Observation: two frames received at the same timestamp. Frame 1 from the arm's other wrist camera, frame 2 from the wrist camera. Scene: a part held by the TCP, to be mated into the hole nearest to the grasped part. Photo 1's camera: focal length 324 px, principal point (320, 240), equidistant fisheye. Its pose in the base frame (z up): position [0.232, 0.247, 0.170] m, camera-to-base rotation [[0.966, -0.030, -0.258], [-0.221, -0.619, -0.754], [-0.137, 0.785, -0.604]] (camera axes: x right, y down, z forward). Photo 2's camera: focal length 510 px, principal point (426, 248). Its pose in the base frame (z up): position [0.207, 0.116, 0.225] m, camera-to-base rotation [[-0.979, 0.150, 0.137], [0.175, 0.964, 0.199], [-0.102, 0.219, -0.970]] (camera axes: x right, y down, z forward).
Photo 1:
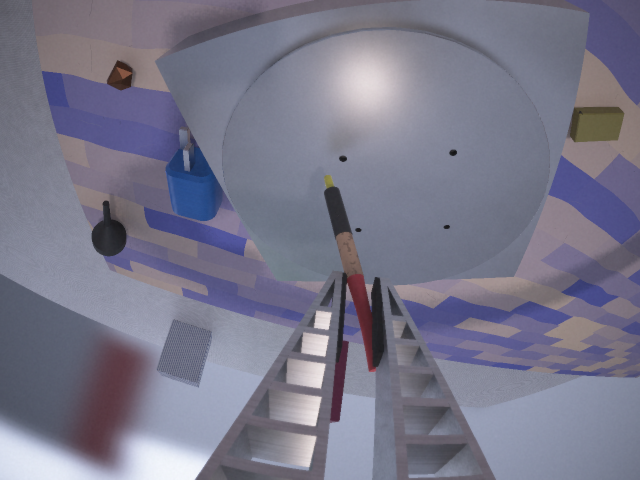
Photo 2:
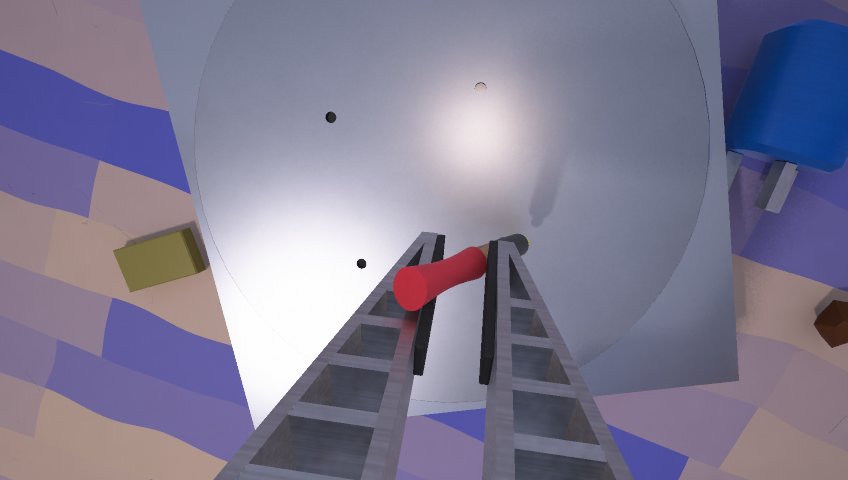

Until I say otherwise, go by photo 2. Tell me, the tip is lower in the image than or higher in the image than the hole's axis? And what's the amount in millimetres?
higher, 2.5 mm
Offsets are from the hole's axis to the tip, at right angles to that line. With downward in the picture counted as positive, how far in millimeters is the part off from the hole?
-2.5 mm
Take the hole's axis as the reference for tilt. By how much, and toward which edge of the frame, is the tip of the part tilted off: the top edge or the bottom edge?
6° toward the bottom edge
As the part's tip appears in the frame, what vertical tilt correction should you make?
Tip tilted up
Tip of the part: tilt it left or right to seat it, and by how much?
Left by 18°
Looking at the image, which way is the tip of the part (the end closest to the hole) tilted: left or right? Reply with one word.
right
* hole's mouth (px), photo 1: (343, 158)
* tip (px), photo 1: (327, 177)
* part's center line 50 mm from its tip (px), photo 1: (353, 273)
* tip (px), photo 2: (524, 242)
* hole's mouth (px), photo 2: (503, 242)
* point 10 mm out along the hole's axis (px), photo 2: (505, 248)
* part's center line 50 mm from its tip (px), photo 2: (476, 261)
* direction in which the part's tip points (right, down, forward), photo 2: [0.41, -0.11, 0.91]
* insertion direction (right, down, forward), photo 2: [0.10, -0.22, 0.97]
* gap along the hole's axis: 11.4 mm
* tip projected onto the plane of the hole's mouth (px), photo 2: (521, 235)
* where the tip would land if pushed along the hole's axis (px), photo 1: (330, 162)
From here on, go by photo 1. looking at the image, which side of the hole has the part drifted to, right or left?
left
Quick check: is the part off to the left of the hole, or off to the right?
It's off to the left.
